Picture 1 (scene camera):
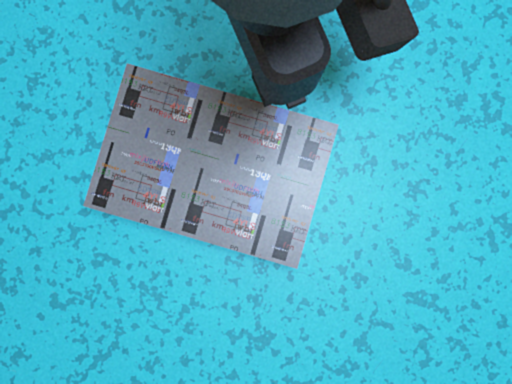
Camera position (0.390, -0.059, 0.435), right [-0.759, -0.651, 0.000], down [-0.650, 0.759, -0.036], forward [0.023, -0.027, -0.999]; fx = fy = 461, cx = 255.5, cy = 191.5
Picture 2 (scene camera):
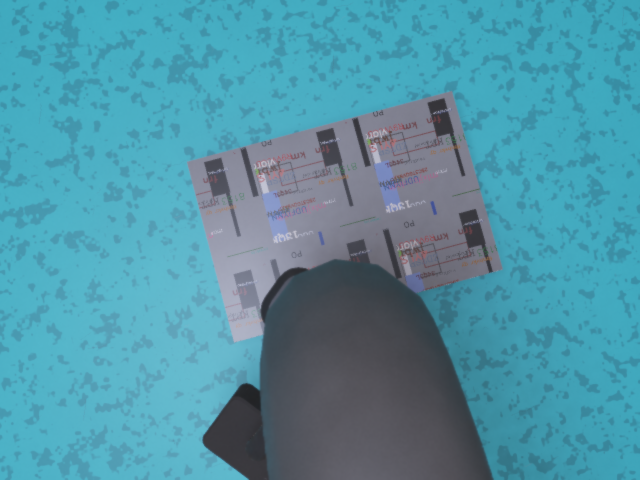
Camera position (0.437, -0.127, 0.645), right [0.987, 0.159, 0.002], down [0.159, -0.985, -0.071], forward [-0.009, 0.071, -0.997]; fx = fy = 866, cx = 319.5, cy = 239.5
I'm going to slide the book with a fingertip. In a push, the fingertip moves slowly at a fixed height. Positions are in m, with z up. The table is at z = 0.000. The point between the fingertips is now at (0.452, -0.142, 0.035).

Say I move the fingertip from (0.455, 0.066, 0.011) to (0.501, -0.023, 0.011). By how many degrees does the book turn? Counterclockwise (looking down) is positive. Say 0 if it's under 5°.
-26
